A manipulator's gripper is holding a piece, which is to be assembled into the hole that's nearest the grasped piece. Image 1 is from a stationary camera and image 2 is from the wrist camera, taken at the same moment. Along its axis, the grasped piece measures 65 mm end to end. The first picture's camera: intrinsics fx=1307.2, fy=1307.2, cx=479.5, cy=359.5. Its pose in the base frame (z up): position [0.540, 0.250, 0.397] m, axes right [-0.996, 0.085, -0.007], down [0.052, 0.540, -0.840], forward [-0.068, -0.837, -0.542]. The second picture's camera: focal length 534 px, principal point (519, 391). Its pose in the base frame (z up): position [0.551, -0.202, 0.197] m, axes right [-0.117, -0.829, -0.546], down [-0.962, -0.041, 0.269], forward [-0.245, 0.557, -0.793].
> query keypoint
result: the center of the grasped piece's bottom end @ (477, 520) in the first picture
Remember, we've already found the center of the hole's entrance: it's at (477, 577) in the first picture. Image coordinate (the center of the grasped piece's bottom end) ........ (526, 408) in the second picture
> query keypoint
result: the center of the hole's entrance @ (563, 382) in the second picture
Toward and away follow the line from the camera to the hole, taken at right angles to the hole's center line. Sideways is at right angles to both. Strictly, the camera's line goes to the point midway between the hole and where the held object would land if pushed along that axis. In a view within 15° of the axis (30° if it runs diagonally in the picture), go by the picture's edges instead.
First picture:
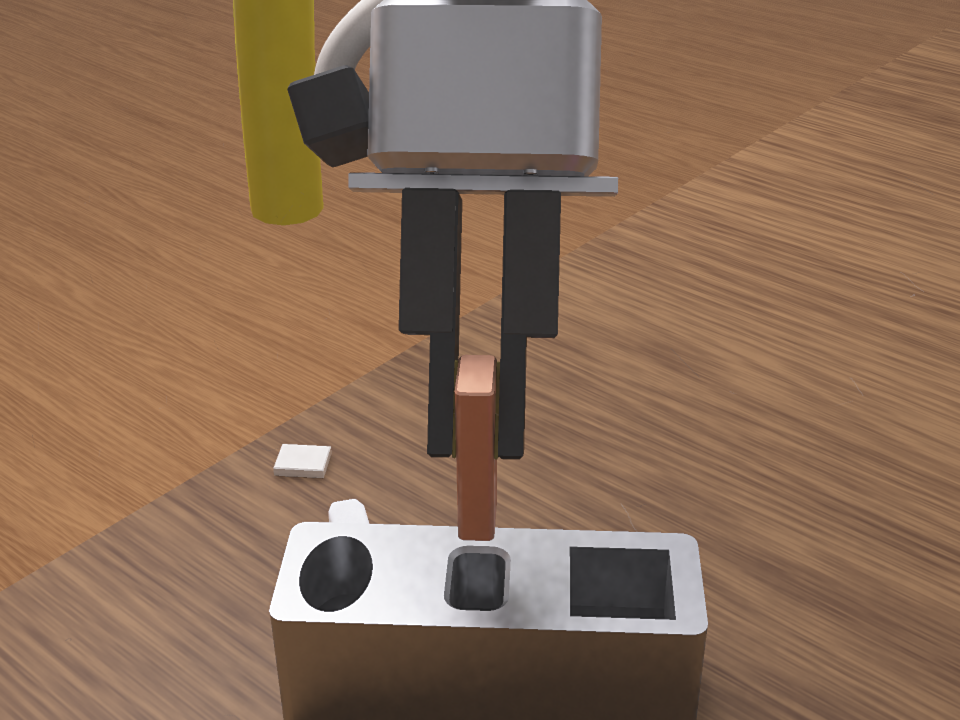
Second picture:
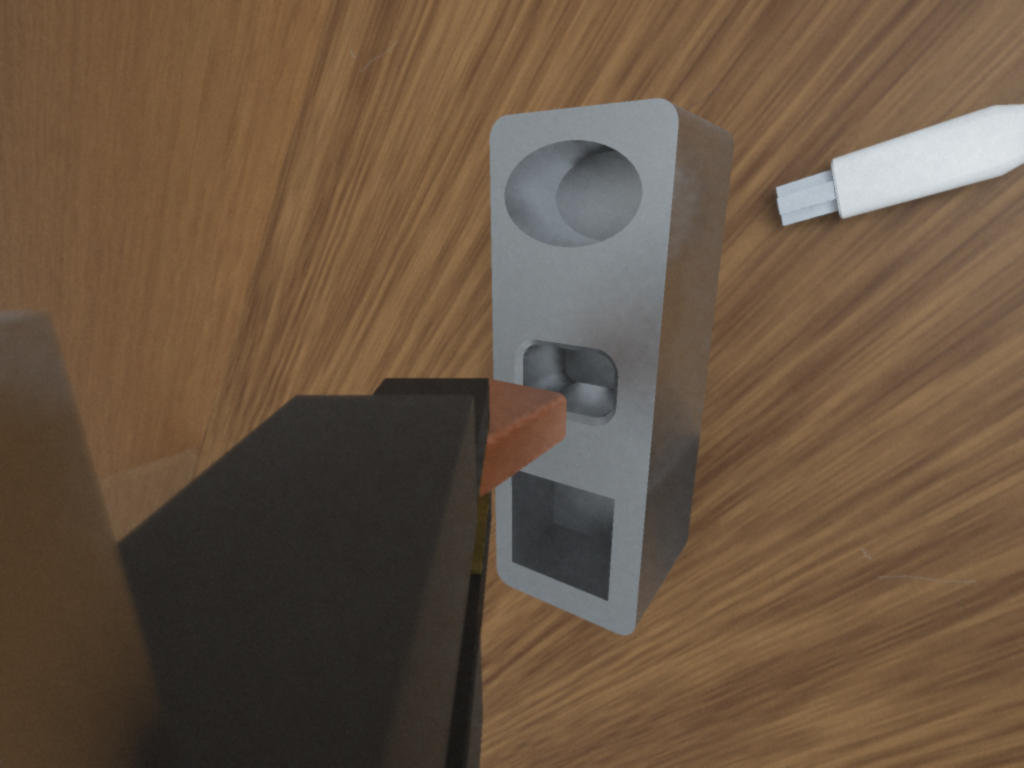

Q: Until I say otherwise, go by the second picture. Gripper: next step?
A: It's lined up and straight, so guide it straight in.
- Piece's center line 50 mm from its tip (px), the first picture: (476, 409)
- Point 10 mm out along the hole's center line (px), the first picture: (477, 557)
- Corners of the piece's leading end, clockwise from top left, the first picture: (464, 499), (495, 500), (492, 541), (459, 540)
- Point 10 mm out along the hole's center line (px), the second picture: (546, 390)
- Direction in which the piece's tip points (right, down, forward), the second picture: [0.55, -0.27, 0.79]
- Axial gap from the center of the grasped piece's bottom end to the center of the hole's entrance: 25.7 mm
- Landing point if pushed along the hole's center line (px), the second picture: (571, 383)
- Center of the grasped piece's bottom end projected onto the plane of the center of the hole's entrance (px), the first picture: (478, 572)
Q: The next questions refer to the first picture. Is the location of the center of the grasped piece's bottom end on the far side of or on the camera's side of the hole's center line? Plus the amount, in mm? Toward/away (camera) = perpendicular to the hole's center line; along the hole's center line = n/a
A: Far side, 2.9 mm
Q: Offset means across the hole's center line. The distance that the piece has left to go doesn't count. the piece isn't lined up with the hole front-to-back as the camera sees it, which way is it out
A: back, away from the camera
